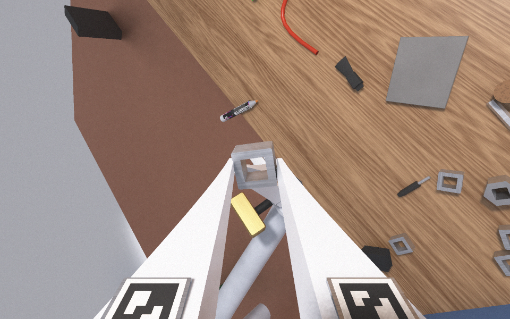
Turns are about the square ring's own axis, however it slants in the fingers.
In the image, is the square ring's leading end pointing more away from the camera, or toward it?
away

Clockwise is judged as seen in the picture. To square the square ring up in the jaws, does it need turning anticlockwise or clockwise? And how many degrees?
10° clockwise
